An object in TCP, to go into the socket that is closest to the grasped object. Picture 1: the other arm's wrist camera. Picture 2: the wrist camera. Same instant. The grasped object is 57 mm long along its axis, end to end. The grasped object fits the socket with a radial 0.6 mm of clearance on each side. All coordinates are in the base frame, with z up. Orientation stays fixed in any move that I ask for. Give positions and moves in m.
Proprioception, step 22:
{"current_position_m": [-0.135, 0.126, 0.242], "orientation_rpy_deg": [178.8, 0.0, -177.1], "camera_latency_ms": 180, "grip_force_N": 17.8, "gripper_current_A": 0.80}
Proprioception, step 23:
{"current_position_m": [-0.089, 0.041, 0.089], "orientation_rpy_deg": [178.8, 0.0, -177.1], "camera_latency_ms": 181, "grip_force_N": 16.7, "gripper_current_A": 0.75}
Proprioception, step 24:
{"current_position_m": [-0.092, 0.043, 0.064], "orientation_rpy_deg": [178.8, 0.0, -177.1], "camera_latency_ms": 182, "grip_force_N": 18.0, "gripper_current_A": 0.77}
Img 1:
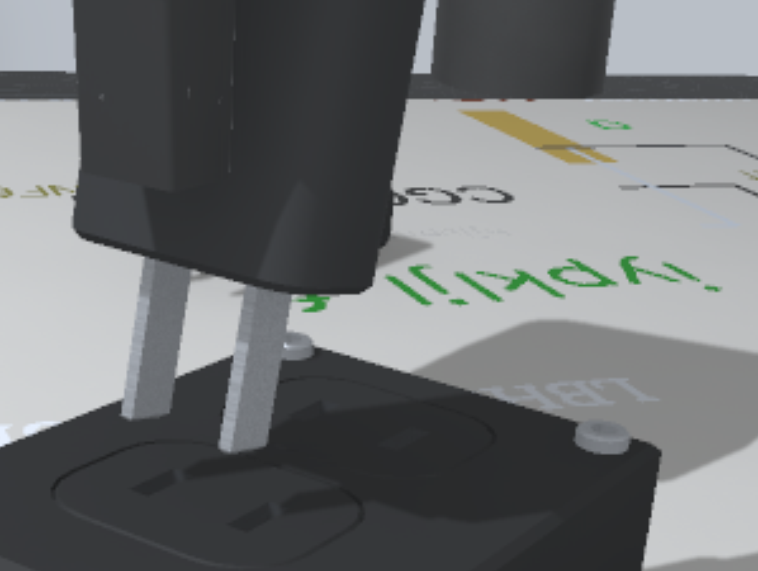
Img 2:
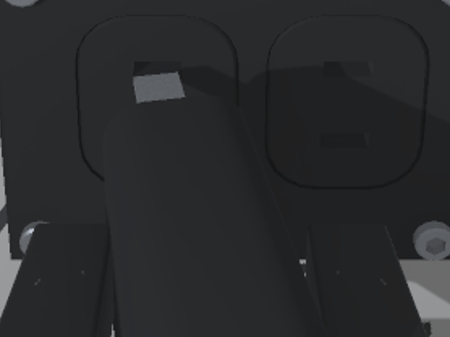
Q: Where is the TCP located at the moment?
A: [-0.092, 0.043, 0.064]
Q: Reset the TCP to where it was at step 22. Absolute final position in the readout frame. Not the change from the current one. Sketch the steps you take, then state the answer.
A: Now at [-0.092, 0.043, 0.064]
Move by [-0.043, 0.083, 0.178]
x: -0.092 - 0.043 = -0.135
y: 0.043 + 0.083 = 0.126
z: 0.064 + 0.178 = 0.242
So: [-0.135, 0.126, 0.242]
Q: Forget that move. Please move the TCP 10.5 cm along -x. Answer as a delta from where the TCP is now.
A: [-0.105, 0.000, 0.000]
